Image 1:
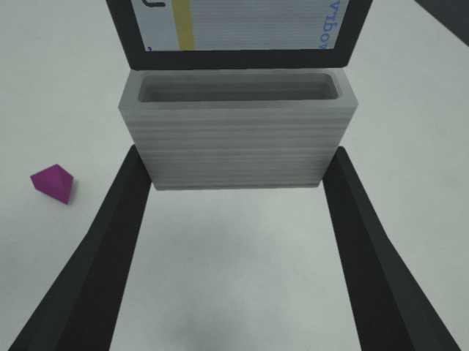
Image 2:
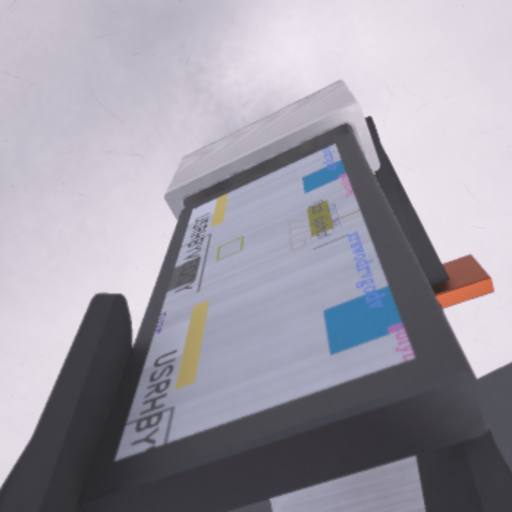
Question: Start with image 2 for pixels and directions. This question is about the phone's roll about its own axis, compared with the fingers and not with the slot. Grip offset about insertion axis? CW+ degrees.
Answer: -26°
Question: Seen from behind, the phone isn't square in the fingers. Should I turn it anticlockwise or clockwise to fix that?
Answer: clockwise
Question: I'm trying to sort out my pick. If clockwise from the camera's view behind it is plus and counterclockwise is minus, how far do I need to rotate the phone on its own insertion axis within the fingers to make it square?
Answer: 26°
